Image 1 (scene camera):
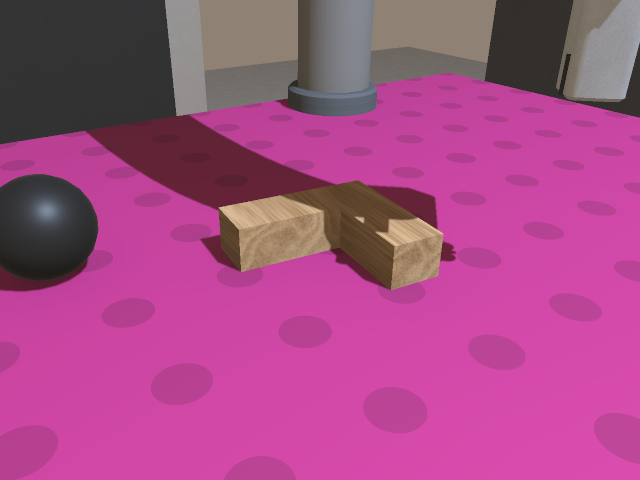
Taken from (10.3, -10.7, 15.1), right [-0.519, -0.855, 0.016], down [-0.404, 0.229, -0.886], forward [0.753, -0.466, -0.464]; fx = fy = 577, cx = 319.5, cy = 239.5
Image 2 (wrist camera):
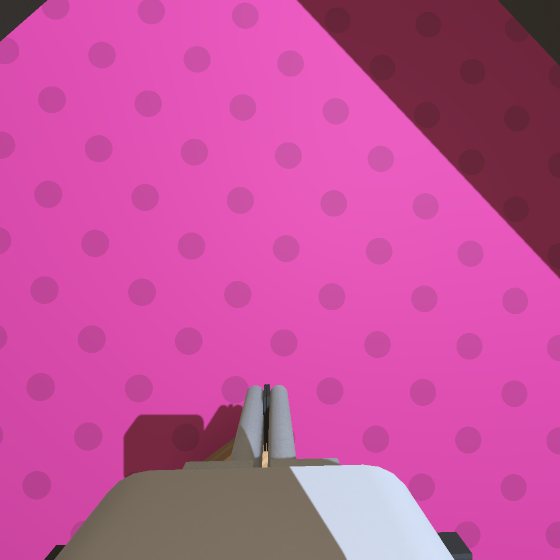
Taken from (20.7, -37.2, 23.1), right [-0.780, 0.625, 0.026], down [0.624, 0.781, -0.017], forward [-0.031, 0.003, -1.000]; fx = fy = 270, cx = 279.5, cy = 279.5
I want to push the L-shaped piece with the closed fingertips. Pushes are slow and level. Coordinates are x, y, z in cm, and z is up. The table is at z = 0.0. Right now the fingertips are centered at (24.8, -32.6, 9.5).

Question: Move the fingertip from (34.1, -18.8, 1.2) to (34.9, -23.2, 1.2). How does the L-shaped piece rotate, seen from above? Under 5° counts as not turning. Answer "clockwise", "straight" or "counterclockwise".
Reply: clockwise
